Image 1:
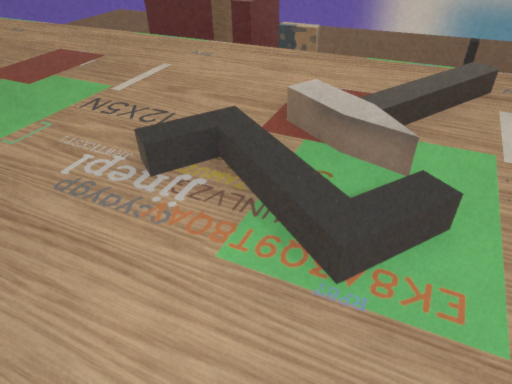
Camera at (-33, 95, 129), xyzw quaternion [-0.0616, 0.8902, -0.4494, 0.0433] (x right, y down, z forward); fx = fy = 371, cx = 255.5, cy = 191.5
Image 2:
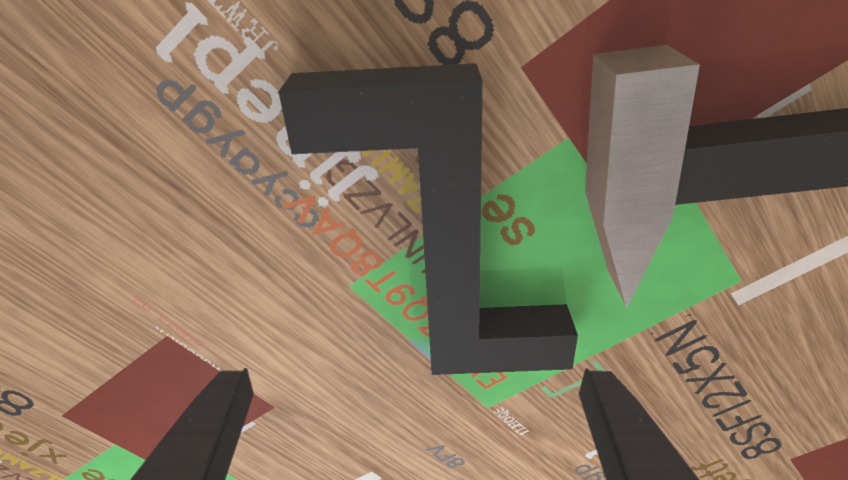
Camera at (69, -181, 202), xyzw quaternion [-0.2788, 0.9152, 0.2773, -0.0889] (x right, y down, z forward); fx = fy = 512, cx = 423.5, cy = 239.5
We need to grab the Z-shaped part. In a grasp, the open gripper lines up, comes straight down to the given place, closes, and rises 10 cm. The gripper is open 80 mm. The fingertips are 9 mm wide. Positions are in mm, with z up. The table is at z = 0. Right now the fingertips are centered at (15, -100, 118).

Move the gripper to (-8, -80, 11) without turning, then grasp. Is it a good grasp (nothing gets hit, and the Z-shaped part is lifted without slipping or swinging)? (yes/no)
yes

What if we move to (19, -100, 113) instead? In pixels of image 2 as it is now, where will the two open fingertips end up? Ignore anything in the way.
(244, 360) and (566, 360)
